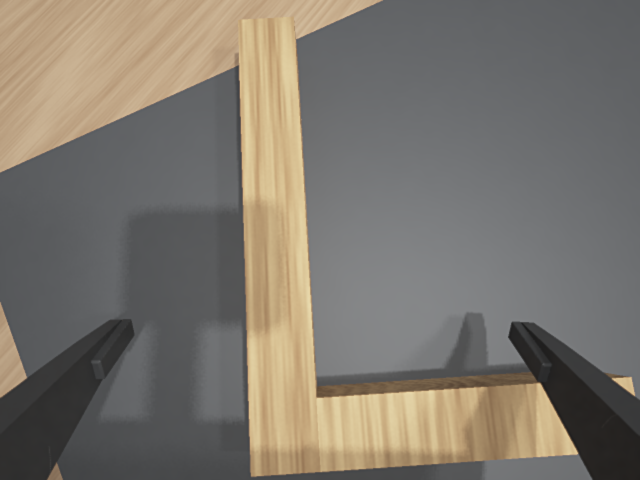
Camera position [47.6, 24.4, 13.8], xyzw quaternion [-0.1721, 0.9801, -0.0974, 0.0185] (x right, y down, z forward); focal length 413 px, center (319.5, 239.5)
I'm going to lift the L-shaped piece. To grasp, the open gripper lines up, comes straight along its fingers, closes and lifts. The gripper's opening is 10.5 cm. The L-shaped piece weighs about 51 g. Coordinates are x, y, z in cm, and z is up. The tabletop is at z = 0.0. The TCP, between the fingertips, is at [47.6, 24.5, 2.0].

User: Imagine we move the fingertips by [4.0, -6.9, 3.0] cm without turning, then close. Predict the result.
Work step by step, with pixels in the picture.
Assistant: Open fingertips: [51, 4] and [478, 5]
Their height above the table: 5.0 cm
Way in: clear.
Between the pads: nothing. They close 3.4 cm short of it.
Answer: The fingers miss it, and close on air.

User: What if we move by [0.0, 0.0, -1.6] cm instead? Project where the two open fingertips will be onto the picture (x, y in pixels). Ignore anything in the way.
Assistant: [156, 325] and [487, 327]

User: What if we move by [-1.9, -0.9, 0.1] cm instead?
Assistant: [207, 320] and [585, 322]
